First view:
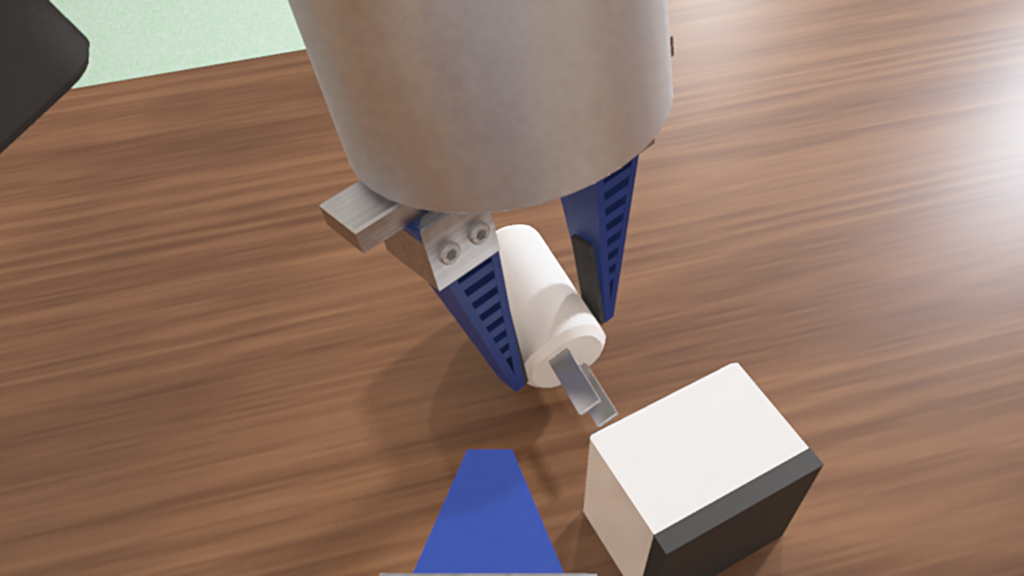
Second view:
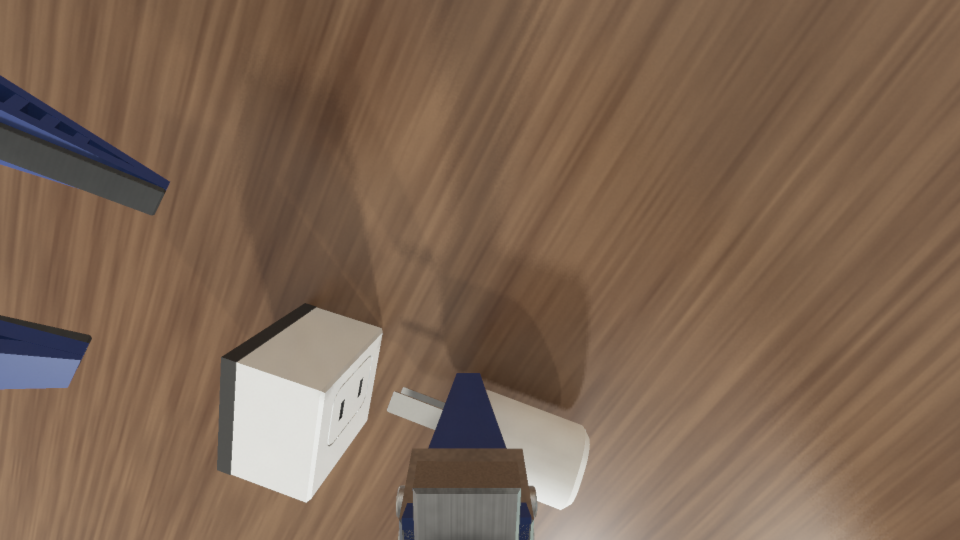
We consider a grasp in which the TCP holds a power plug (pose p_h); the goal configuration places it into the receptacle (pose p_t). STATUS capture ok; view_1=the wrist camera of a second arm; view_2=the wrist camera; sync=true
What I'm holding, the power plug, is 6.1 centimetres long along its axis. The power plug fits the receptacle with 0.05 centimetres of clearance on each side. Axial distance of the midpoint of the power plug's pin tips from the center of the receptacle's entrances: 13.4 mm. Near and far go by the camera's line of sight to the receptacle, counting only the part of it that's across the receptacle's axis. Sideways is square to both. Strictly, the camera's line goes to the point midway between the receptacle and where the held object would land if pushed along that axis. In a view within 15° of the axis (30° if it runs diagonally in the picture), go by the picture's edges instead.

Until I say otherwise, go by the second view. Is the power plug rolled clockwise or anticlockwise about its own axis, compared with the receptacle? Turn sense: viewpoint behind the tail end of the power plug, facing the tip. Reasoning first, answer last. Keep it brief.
Across its tip, its midline runs from (392,407) to (399,388)
Matched to the receptacle, that would run from (393,405) to (397,390)
So it's rolled about 27° clockwise
Final answer: Clockwise

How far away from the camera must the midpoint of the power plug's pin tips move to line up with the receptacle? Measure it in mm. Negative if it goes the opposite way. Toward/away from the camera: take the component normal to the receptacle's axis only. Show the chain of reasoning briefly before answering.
The second view: tip at (395,398), receptacle at (351,398)
The first view: tip at (600,415), receptacle at (640,445)
Let g be the gap along the axis, d the offset away from the second view's camera, and s the offset downward in the second view
s ≈ -4.4 mm
In the second view it looks 13.0 mm out along the axis: 0.96 g + 0.29 d = 13.0
In the first view it looks 12.0 mm out along the axis: 0.94 g - 0.32 d + 0.11 s = 12.0
Solving: g = 13.4 mm, d = 0.4 mm
Final answer: -0.4

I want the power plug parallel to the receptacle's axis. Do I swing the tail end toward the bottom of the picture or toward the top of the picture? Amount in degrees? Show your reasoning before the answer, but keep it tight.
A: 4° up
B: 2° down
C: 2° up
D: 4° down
Tip at (395,398)
50 mm back along its center line: (543,455)
If it were straight, that would be at (545,448)
The difference has a component of 6.8 px toward the bottom of the picture
At about 3.41 px/mm, that's 6.8 / 3.41 = 2.0 mm
Its tail end leans asin(2.0 / 50) = 2° that way, so its tip points toward the top of the picture
Final answer: C

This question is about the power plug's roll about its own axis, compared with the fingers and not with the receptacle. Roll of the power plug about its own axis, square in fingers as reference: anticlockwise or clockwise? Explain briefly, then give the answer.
Across its tip, its midline runs from (392,407) to (399,388)
Square in the fingers, that would run from (393,405) to (397,390)
So it's rolled about 27° clockwise
Final answer: Clockwise

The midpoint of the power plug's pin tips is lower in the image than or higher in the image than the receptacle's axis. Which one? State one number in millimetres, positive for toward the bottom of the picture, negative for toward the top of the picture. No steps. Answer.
-4.4

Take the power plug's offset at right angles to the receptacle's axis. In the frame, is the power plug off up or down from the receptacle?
up
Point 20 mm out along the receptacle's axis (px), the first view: (597,384)
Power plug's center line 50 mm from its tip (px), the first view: (516,278)
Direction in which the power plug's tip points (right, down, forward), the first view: [0.43, 0.71, -0.56]
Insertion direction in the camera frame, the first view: [0.47, 0.69, -0.55]
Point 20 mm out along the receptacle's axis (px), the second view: (409,418)
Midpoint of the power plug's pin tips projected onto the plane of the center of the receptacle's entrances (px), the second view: (357,385)
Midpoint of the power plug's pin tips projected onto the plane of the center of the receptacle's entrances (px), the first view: (628,456)
